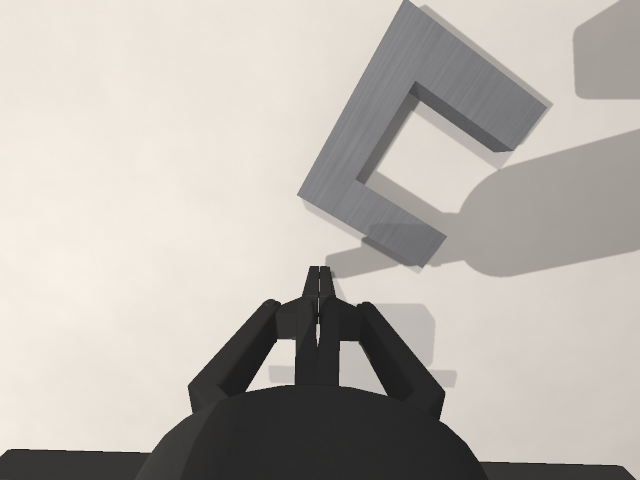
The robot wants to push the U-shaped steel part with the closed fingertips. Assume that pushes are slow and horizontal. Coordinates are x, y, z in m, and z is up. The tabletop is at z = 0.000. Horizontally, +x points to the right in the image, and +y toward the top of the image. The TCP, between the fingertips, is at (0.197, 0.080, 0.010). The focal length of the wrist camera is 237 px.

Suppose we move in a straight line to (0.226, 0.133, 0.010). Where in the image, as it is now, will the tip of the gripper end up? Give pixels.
(371, 192)

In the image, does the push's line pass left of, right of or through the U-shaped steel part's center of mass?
Through it

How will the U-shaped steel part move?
It slides along with almost no turn.

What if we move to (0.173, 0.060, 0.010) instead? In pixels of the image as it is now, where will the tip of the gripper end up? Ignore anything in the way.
(281, 306)
